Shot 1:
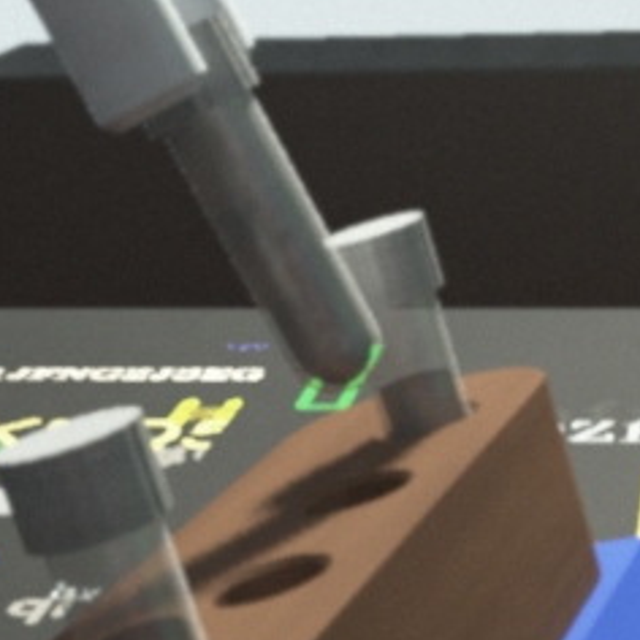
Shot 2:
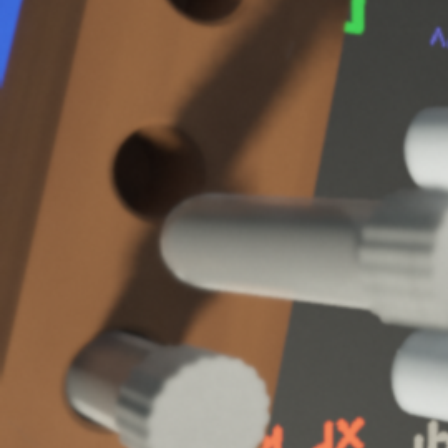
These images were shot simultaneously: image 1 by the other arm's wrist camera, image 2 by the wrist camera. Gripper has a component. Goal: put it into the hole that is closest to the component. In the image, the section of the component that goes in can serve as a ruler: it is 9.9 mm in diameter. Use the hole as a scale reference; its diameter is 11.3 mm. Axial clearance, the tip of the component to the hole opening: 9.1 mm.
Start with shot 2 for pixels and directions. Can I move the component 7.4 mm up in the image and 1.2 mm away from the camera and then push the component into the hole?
No. Swing the component's back end 11.3° towards the camera, pivoting on its leading end. Then make that move, and push it straight in.
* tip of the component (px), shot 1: [356, 386]
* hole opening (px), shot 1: [355, 492]
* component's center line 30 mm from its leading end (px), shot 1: [215, 129]
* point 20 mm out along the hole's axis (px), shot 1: [296, 306]
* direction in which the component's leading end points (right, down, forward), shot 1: [0.47, 0.85, 0.24]
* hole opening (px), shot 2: [164, 171]
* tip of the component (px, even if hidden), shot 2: [182, 238]
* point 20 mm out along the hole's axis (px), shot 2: [248, 174]
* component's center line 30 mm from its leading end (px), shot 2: [390, 255]
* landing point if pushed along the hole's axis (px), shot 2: [147, 232]
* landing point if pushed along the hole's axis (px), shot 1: [382, 468]
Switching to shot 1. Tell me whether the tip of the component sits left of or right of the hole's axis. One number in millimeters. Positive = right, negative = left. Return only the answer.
3.4
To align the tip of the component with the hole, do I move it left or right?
left
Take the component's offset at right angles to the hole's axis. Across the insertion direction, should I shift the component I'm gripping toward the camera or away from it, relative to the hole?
I should shift it toward the camera.
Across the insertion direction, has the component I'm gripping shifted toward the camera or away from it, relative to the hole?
It has shifted away from the camera.
